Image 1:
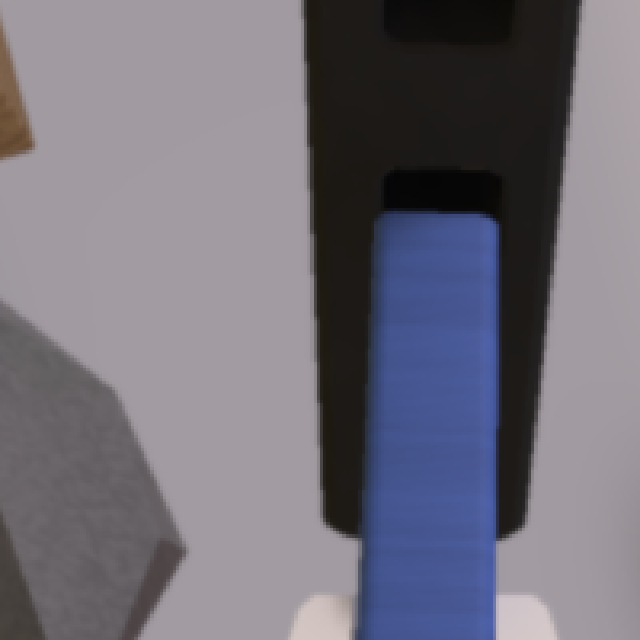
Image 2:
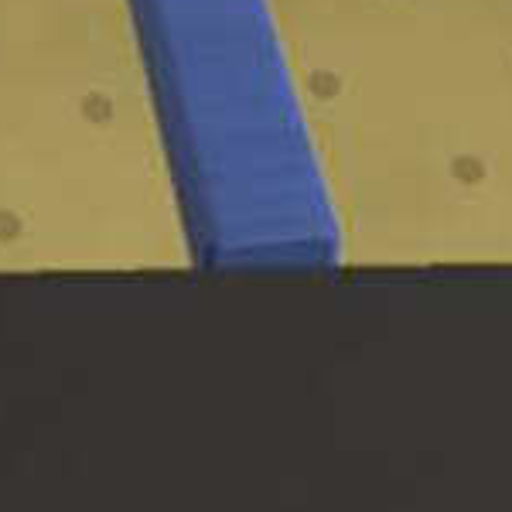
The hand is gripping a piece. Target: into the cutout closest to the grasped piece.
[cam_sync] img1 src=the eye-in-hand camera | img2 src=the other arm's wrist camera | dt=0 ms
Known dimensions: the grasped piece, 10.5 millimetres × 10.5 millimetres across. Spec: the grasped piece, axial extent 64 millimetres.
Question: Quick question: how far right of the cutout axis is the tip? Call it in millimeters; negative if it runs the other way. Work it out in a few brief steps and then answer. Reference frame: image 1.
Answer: Tip at [434, 247], cutout at [441, 218]
Gap along the axis ≈ 8.1 mm
Pushed straight in, it lands at [435, 183]
Its miss has a component of 6.2 px left
Scale that way ≈ 11.08 px/mm
Offset = 6.2 / 11.08 = 0.6 mm
So: -0.6
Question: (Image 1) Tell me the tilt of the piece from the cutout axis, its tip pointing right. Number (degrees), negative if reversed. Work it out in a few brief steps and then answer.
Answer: Tip at [434, 247]
30 mm back along its center line: [427, 548]
If it were straight, that would be at [432, 520]
The difference has a component of 5.3 px left
At about 12.79 px/mm, that's 5.3 / 12.79 = 0.4 mm
Its tail end leans asin(0.4 / 30) = 1° that way, so its tip points right
So: 1
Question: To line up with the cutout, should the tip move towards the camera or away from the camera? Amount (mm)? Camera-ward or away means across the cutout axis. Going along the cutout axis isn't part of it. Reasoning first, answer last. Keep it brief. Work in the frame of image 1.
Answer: Image 1: tip at [434, 247], cutout at [441, 218]
Image 2: tip at [272, 285], cutout at [224, 356]
Let g be the gap along the axis, d the offset away from image 1's camera, and s the offset to the right in image 1
s ≈ -0.6 mm
In image 1 it looks 2.5 mm out along the axis: 0.68 g + 0.73 d = 2.5
In image 2 it looks 4.1 mm across the axis (right is positive): -1.0 d + 0.09 s = 4.1
Solving: g = 8.1 mm, d = -4.2 mm
So: 4.2 mm away
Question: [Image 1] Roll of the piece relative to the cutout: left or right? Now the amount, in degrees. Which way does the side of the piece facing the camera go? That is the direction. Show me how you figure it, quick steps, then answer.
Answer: Across its tip, its midline runs from [382, 245] to [487, 249]
Matched to the cutout, that would run from [382, 245] to [487, 248]
So it's rolled about 1° right
So: 1° right
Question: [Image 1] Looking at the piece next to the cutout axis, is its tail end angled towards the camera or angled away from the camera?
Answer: away
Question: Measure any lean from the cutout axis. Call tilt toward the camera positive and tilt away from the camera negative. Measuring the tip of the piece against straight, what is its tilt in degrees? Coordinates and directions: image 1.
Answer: +8°
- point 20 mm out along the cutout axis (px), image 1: [440, 382]
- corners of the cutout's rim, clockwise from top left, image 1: [382, 171], [503, 174], [497, 262], [382, 259]
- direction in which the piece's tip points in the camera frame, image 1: [0.02, -0.88, 0.48]
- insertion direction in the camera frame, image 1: [0.01, -0.81, 0.59]
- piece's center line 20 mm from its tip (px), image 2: [226, 121]
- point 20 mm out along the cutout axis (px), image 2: [213, 176]
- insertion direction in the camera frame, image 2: [0.01, 0.73, -0.69]
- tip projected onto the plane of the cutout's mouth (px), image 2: [279, 361]
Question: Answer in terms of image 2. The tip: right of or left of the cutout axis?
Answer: right
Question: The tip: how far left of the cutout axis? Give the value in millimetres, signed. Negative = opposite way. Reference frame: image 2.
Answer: -4.0
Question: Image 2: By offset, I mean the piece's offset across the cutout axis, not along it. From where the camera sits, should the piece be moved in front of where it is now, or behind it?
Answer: in front
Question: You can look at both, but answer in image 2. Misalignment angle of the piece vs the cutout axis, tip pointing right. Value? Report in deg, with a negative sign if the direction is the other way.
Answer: 8
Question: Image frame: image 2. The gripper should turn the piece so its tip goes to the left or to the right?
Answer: So the tip goes to the left.
